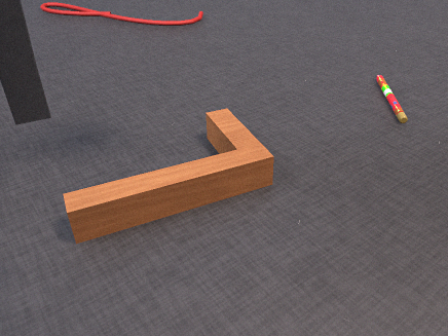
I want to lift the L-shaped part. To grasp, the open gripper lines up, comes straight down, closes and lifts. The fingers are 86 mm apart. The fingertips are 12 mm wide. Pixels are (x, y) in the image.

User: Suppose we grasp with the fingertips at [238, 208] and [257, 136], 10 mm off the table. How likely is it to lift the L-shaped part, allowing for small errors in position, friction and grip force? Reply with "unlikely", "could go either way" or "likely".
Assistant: unlikely
